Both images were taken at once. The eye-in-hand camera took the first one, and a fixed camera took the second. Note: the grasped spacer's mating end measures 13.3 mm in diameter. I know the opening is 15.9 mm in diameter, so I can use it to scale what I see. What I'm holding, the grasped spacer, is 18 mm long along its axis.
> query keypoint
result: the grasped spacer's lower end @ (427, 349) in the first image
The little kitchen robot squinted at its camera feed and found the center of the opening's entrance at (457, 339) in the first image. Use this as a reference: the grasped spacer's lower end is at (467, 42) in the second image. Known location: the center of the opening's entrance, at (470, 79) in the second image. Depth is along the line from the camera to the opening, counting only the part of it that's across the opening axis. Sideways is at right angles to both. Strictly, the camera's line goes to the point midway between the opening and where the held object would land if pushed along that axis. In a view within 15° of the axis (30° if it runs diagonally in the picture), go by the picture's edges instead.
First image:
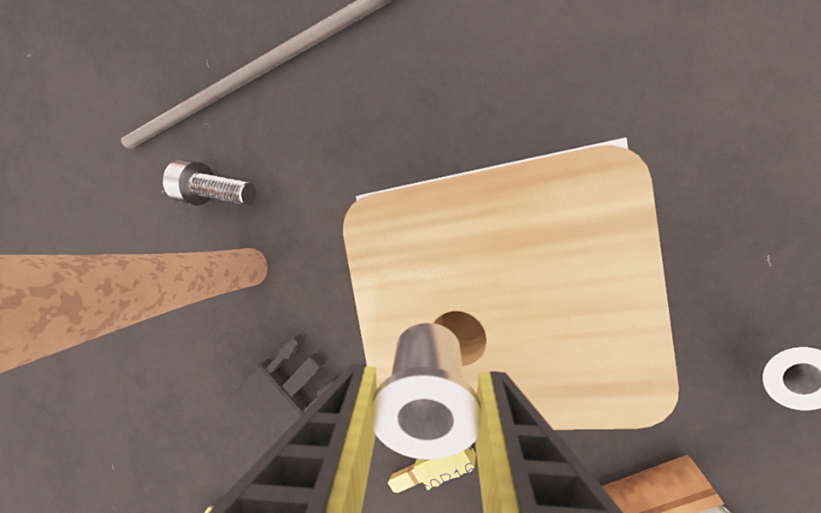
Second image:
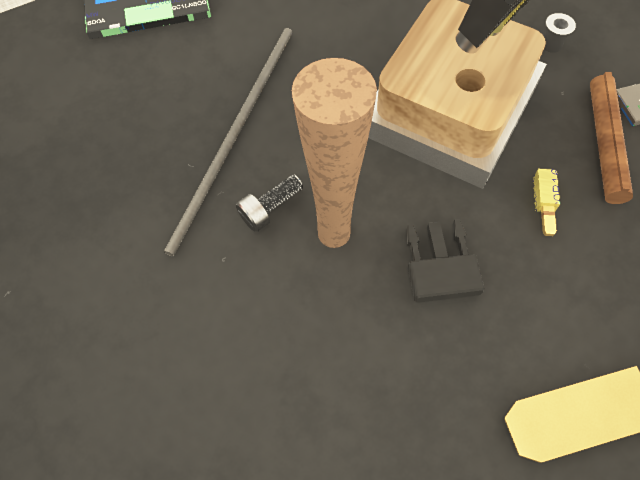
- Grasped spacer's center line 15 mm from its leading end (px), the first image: (425, 407)
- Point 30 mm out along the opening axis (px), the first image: (437, 391)
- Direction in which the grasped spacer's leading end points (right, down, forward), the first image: [0.07, -0.39, 0.92]
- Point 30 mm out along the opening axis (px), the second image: (483, 37)
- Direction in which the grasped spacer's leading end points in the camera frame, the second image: [-0.33, 0.38, 0.86]
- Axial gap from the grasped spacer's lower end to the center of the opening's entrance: 25.0 mm
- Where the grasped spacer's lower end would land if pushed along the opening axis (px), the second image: (457, 77)
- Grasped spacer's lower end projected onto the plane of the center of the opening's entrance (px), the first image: (446, 317)

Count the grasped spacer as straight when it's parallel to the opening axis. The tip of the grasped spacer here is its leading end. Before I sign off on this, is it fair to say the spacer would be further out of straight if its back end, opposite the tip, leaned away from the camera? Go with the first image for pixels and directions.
Yes

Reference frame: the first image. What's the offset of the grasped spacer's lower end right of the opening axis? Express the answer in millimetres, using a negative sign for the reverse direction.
-5.2

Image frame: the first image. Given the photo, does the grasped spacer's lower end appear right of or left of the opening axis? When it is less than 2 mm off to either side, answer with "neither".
Left

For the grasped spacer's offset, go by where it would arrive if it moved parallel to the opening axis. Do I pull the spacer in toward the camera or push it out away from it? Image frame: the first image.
Push it out away from the camera, 4.4 mm.

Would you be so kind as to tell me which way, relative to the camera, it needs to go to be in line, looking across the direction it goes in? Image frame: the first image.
Away from the camera
